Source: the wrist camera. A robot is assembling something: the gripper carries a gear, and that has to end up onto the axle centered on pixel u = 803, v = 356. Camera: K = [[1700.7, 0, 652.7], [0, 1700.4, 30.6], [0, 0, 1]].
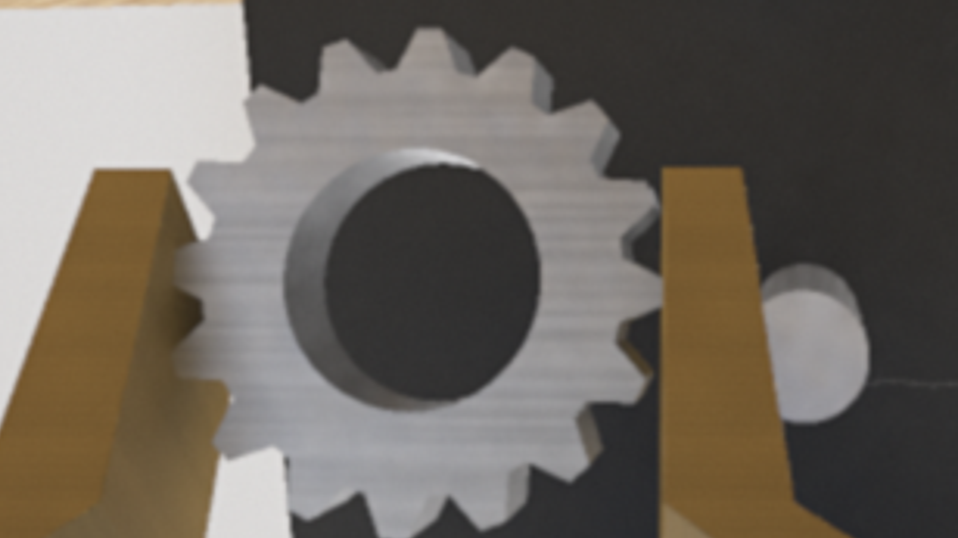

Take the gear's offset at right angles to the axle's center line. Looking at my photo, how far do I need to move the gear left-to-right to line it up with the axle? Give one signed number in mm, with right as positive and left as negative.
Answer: +22 mm
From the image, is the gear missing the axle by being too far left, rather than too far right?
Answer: Yes
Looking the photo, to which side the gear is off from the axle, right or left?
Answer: Left
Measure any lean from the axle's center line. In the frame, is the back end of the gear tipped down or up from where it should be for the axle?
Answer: up
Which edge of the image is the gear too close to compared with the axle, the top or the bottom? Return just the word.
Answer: top
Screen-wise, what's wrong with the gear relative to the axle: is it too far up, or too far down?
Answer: It's too far up on the screen.
